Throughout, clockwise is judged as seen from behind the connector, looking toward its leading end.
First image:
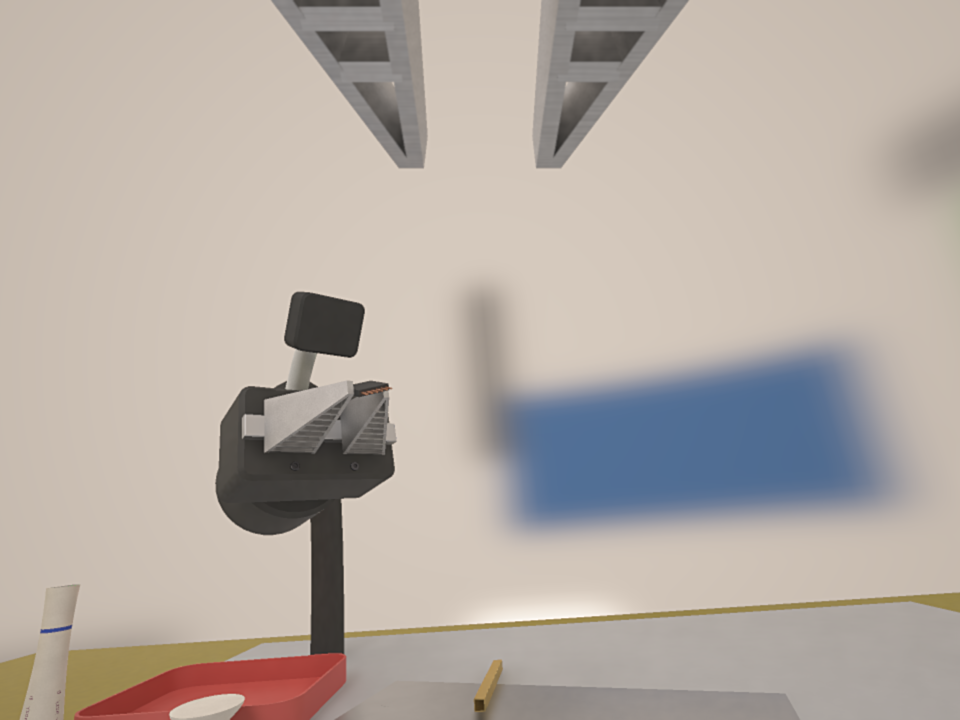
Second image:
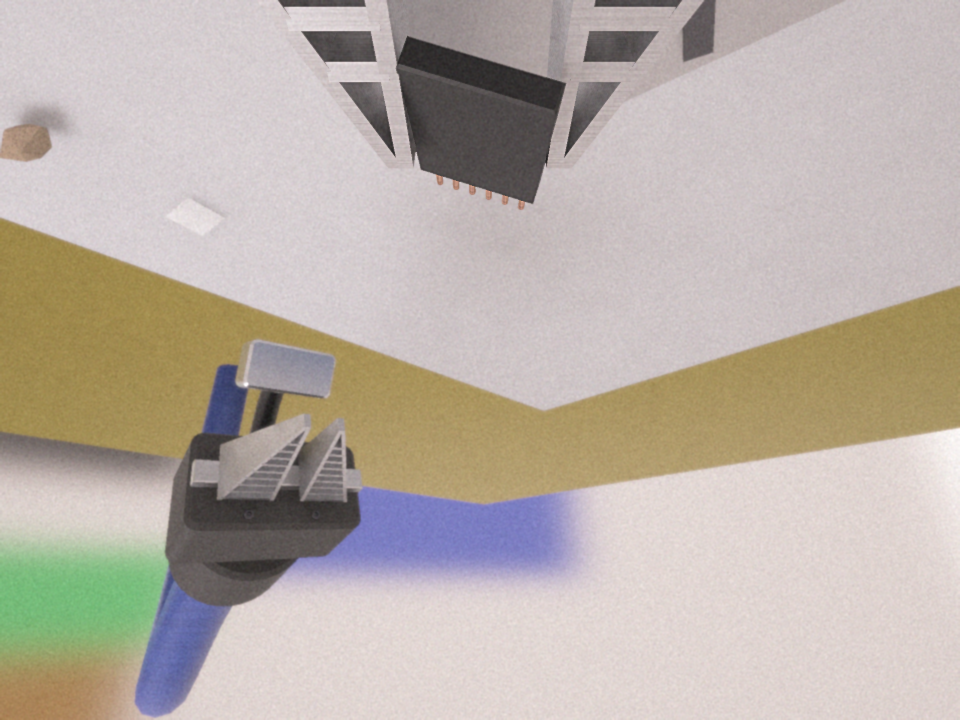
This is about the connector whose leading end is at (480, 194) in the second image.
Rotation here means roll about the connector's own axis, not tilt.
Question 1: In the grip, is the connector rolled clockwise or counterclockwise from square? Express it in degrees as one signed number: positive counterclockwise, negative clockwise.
-18
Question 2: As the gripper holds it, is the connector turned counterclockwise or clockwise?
clockwise
